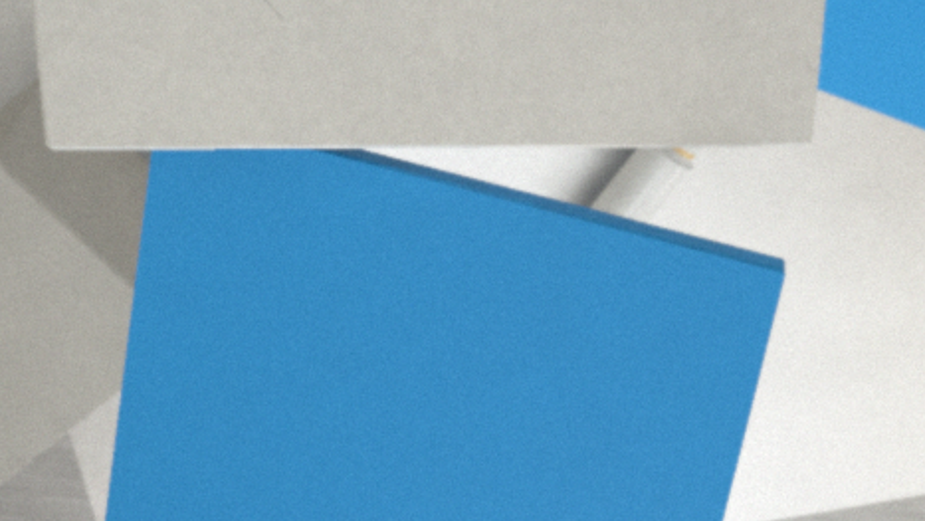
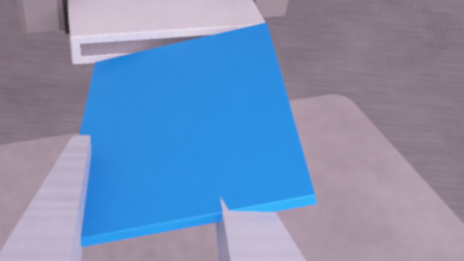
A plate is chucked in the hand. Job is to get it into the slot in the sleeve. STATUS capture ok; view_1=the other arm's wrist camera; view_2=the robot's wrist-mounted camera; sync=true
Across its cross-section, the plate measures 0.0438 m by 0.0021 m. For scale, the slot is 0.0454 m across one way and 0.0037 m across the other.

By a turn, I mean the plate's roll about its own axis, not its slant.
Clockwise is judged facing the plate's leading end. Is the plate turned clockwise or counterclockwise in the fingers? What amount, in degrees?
15° clockwise
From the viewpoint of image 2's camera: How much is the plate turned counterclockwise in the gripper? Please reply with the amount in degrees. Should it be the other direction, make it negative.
15
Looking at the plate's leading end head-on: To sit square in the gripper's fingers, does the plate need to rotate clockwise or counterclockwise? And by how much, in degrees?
15° counterclockwise
